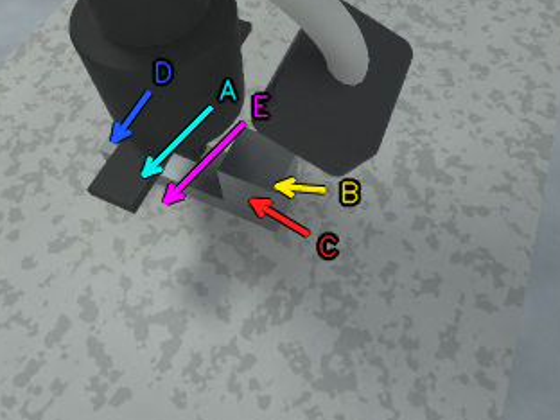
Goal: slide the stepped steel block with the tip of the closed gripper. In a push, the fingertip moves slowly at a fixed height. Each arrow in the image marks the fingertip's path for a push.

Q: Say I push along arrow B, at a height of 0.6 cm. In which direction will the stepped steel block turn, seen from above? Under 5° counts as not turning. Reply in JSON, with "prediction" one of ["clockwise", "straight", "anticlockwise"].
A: {"prediction": "straight"}
